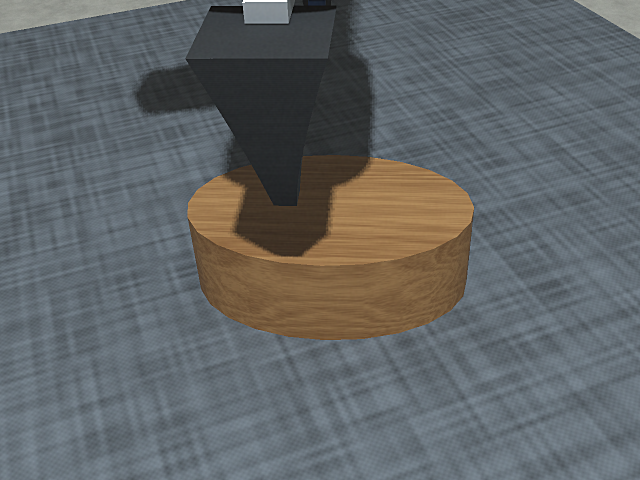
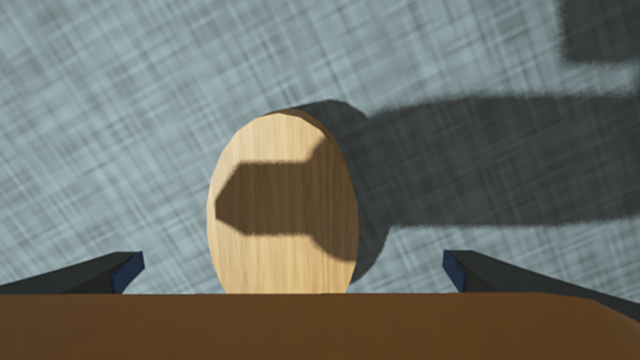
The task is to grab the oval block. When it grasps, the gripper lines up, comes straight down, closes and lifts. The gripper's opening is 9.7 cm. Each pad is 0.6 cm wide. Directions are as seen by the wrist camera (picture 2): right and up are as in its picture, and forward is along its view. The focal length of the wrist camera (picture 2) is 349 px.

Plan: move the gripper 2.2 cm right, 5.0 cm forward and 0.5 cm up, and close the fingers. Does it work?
No

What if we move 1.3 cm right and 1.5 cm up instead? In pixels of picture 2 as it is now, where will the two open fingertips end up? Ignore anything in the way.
(183, 213) and (481, 212)

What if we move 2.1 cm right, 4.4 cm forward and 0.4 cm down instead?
(240, 245) and (455, 244)
